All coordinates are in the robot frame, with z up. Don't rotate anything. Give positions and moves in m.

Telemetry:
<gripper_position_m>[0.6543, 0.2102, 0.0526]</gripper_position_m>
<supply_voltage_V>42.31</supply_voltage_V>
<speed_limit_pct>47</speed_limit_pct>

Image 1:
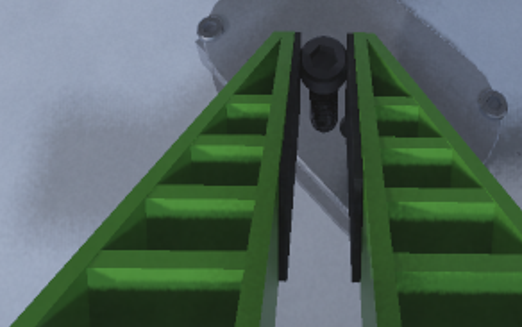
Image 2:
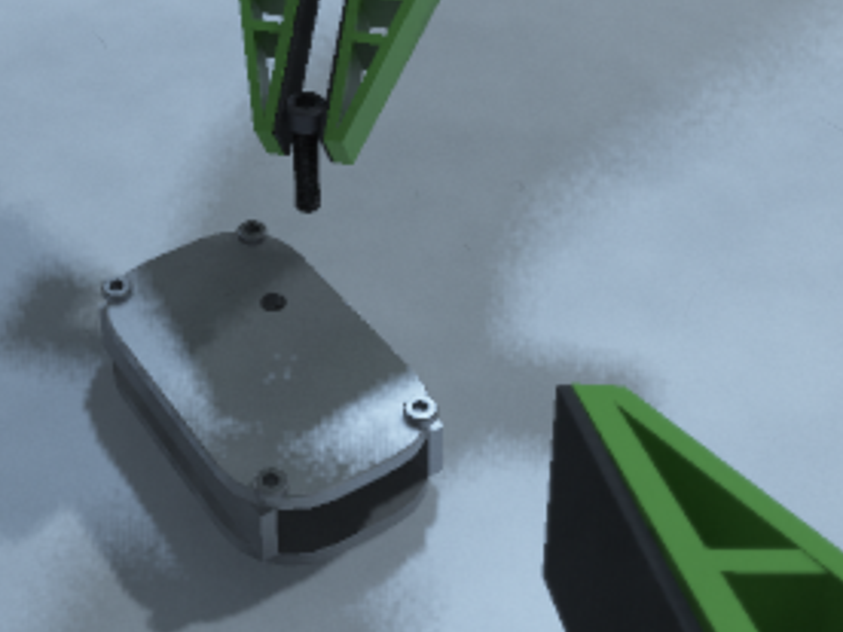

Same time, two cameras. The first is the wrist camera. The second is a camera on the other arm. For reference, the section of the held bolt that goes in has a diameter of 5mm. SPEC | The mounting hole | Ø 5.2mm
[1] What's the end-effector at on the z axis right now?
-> 0.0526
